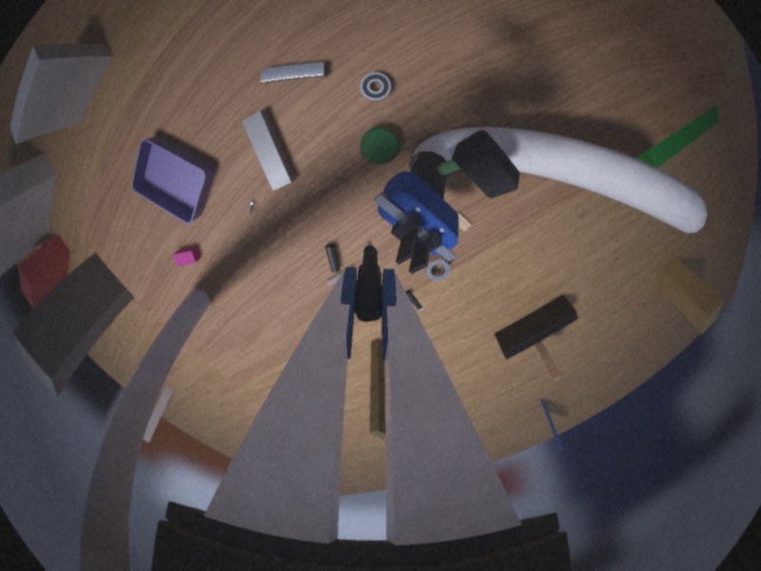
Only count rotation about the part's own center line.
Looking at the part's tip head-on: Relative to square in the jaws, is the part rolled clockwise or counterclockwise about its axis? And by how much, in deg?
15.2° clockwise
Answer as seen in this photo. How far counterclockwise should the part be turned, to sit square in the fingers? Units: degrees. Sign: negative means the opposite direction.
-15.2
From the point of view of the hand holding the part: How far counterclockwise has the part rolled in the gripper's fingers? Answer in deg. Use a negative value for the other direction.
+15.2
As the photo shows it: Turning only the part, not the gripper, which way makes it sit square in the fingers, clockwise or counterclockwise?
clockwise
